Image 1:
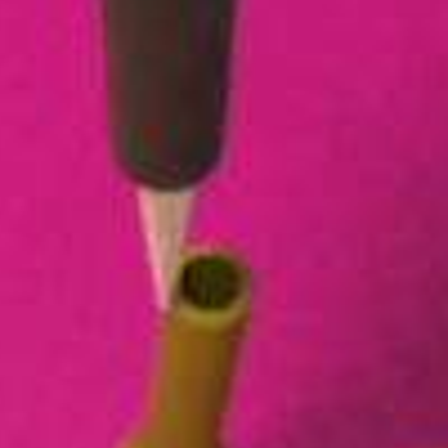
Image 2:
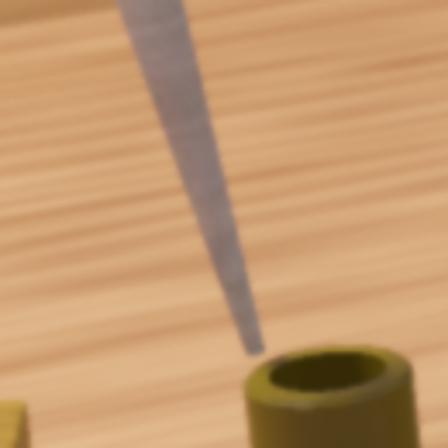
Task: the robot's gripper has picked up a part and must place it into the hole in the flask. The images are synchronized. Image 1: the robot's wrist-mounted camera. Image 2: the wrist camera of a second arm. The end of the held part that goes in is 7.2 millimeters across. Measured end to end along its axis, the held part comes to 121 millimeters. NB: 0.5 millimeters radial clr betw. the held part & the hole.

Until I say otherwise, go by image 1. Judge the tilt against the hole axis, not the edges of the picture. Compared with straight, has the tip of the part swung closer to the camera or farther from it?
farther
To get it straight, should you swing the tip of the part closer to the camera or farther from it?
closer
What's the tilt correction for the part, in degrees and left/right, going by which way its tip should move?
2° left
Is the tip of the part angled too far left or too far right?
Too far right
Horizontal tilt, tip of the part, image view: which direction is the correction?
Left
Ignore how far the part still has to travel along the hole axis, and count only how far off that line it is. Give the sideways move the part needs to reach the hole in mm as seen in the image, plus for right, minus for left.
+5 mm
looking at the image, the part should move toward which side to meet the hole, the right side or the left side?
the right side
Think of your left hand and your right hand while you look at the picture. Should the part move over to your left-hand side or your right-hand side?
It should move over to the right-hand side.
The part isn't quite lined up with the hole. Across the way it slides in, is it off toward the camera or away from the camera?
toward
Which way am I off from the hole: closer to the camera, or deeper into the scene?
Closer to the camera.
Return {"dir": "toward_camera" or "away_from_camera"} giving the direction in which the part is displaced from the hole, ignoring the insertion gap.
{"dir": "toward_camera"}
